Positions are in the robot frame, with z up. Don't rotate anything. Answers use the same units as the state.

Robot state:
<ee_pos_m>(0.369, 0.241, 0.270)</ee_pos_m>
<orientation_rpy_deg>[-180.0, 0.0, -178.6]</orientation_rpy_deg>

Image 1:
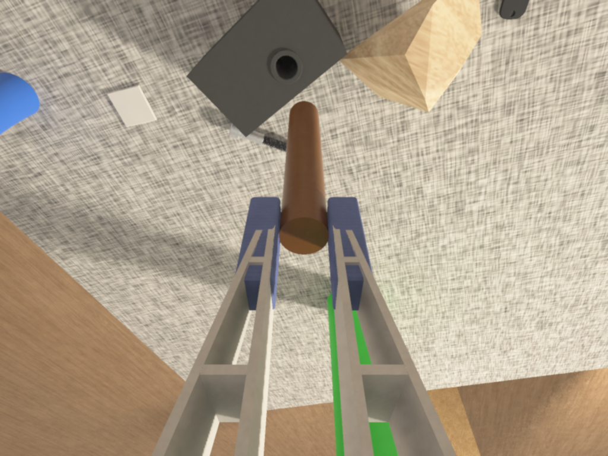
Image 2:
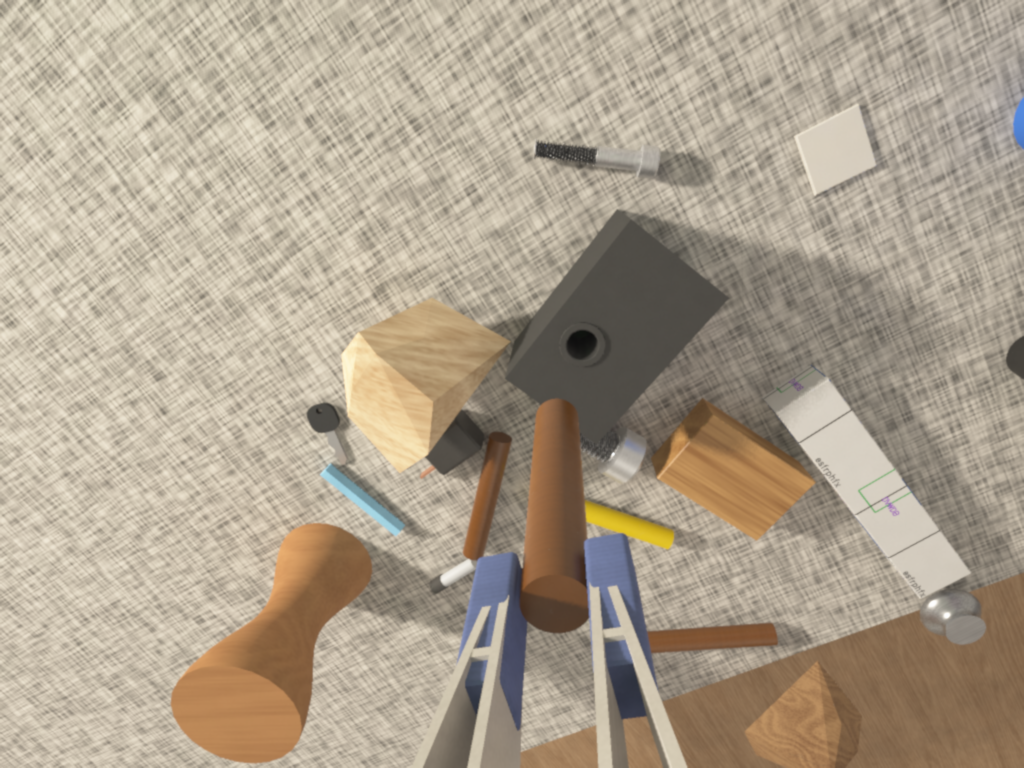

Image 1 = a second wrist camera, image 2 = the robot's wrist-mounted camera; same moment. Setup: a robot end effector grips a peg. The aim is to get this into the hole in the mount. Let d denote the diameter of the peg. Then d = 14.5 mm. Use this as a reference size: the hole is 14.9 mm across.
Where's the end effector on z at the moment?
0.270

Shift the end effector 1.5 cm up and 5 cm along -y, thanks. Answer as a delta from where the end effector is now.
(0.000, -0.050, 0.015)
